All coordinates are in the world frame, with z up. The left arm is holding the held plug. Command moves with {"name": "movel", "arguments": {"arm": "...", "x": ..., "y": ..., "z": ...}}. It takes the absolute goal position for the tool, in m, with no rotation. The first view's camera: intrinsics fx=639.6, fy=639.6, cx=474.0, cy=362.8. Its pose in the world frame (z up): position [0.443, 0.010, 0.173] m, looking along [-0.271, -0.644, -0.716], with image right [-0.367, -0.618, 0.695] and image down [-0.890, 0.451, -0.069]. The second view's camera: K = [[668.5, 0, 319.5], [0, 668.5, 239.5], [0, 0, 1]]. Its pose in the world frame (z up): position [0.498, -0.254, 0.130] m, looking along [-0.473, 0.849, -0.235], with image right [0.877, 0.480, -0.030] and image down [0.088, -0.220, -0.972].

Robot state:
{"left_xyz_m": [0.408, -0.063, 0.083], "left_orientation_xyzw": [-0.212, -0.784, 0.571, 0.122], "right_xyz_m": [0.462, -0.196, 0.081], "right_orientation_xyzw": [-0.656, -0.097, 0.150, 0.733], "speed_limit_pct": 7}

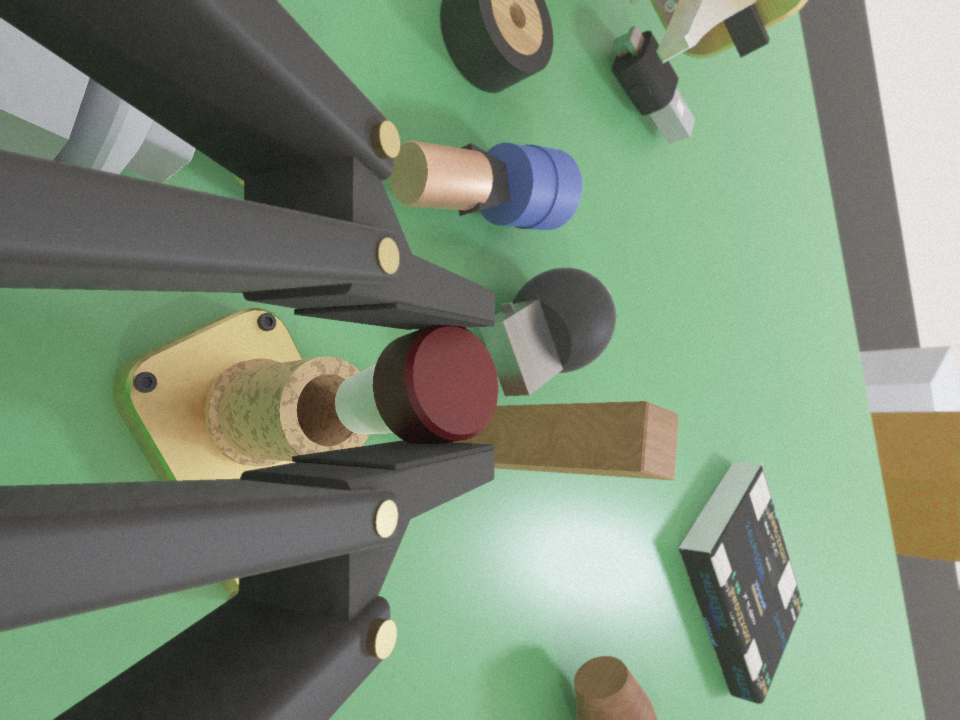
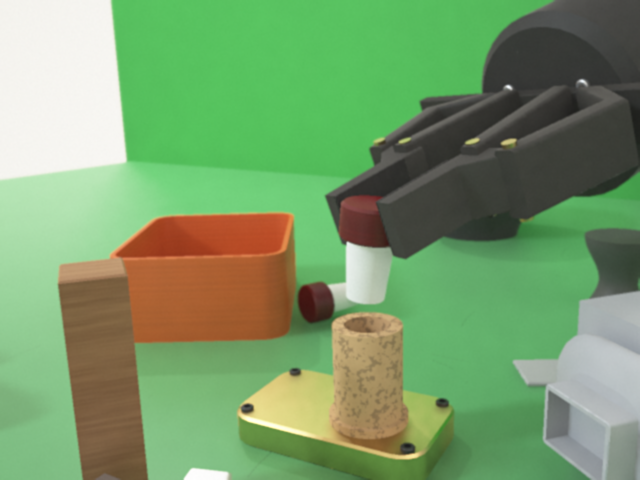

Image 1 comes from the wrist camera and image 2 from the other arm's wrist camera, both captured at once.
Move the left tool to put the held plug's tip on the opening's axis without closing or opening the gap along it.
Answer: {"name": "movel", "arguments": {"arm": "left", "x": 0.408, "y": -0.061, "z": 0.083}}

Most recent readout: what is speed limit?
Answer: 7%
